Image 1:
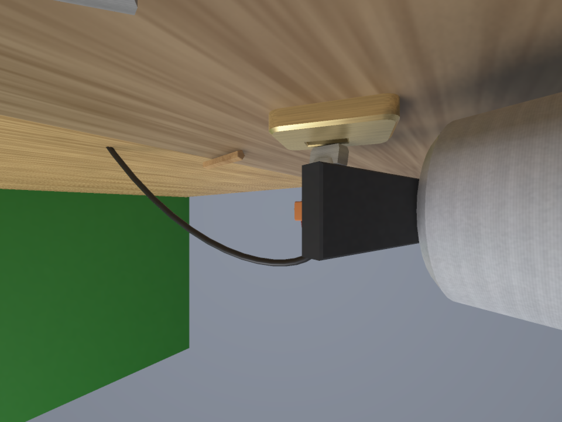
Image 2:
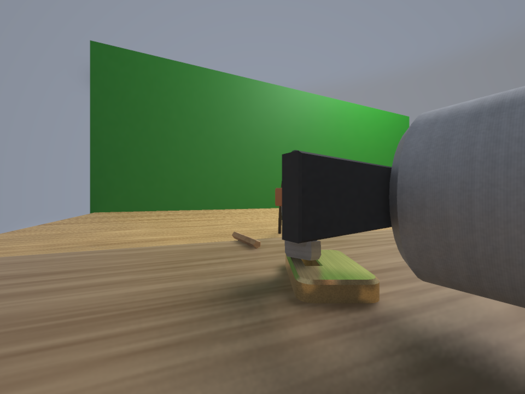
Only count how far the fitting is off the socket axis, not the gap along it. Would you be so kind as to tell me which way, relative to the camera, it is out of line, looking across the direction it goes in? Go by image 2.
Toward the camera
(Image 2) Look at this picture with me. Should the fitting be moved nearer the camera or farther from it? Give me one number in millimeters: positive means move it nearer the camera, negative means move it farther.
-2 mm
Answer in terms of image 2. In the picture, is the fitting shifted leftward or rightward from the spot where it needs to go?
It's shifted leftward.
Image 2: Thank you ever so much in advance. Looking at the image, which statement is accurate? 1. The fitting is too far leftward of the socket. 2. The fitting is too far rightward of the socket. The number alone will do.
1
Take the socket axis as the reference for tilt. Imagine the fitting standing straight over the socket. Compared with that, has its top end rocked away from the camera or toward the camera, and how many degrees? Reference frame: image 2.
Away from the camera, 6.8 degrees.
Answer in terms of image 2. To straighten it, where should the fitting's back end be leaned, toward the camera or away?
It should be leaned toward the camera.
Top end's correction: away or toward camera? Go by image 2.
toward
